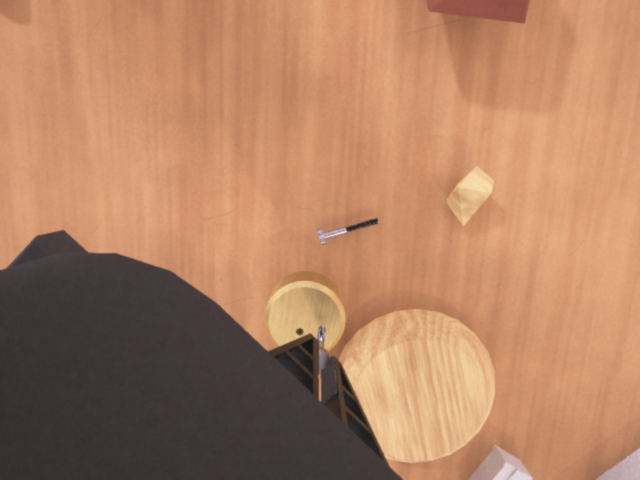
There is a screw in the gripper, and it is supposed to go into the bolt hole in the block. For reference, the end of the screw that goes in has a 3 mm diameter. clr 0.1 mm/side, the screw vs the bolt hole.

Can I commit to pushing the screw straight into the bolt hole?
Not yet. Tilt the screw's rear end 2.6° to the right, pivoting on its tip. Move the screw 8.9 mm to the left and 3.1 mm further from the camera. Then push it straight in.
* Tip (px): (321, 329)
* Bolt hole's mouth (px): (299, 331)
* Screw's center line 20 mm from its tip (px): (319, 351)
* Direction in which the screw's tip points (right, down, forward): [0.04, -0.15, 0.99]
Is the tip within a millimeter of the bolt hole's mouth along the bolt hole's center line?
No
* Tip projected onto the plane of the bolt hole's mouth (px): (321, 325)
